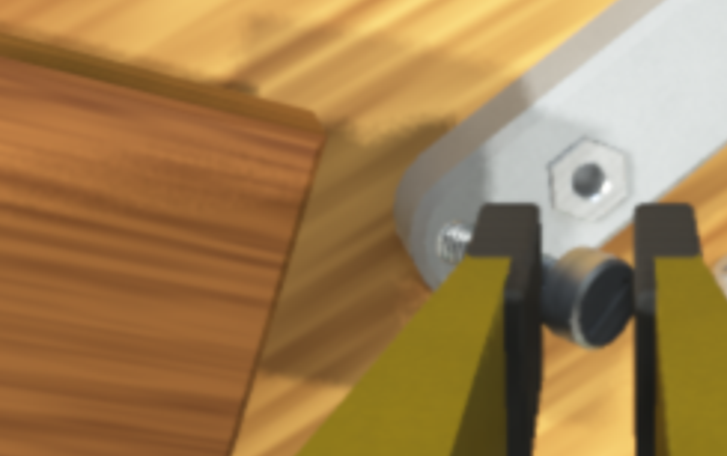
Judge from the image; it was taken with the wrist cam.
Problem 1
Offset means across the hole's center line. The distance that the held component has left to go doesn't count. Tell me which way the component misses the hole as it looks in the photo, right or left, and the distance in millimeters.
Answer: Left, 30.2 millimeters
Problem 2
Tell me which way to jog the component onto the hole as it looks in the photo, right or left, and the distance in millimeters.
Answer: Right, 30.2 millimeters
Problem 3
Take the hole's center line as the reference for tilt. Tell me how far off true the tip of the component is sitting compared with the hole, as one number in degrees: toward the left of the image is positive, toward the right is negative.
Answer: 28°
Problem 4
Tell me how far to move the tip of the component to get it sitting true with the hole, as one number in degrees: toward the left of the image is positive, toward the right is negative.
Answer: -28°
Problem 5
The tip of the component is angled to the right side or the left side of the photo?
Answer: It is angled to the left side.
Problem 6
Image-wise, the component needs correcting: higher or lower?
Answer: Lower
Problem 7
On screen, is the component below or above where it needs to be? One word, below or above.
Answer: above
